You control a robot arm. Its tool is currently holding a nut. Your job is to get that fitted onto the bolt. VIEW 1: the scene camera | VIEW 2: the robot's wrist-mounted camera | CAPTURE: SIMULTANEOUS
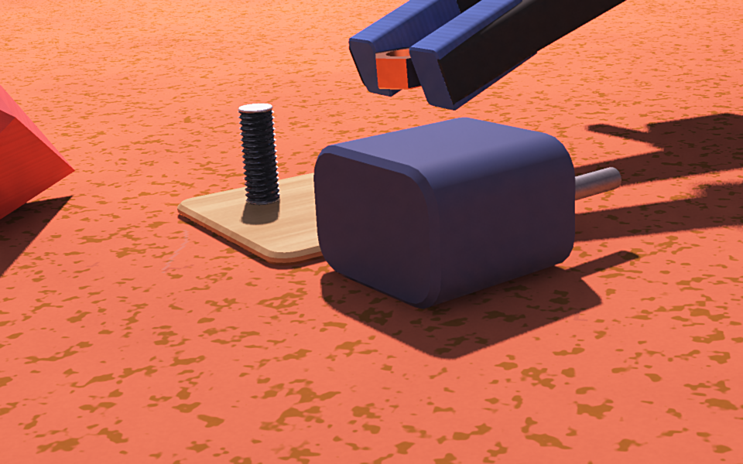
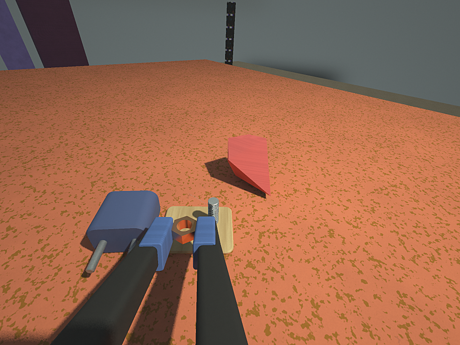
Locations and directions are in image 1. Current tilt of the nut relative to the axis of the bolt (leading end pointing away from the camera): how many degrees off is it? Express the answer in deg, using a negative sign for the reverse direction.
1

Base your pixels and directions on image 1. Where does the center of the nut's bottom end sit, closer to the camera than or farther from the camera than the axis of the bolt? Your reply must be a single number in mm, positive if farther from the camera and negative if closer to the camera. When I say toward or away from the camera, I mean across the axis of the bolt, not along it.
2.4

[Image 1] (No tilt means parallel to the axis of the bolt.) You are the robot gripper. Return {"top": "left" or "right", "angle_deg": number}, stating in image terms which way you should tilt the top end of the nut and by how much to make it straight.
{"top": "right", "angle_deg": 2}

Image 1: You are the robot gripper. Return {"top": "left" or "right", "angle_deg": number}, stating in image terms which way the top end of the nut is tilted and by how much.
{"top": "left", "angle_deg": 2}

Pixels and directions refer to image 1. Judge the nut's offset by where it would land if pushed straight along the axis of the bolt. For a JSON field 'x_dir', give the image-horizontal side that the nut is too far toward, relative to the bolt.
right

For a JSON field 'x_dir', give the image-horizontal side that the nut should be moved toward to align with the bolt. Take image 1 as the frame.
left
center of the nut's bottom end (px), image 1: [406, 83]
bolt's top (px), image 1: [255, 106]
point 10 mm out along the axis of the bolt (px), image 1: [251, 61]
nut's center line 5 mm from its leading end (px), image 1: [405, 60]
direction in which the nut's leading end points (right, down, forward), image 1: [0.09, 0.94, 0.33]
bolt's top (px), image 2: [213, 200]
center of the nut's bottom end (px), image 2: [185, 233]
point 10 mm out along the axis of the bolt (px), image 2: [213, 189]
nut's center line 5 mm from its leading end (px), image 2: [184, 227]
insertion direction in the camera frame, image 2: [-0.05, 0.81, 0.58]
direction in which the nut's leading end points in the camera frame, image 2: [-0.05, 0.84, 0.54]
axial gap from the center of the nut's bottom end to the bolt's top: 2.9 mm
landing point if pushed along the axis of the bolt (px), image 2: [185, 236]
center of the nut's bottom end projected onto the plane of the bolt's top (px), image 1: [407, 96]

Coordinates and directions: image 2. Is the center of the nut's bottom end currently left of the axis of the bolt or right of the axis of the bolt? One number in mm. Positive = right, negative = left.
-18.3

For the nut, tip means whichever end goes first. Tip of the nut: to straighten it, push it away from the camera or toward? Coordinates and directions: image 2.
Away

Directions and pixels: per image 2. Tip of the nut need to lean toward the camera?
No
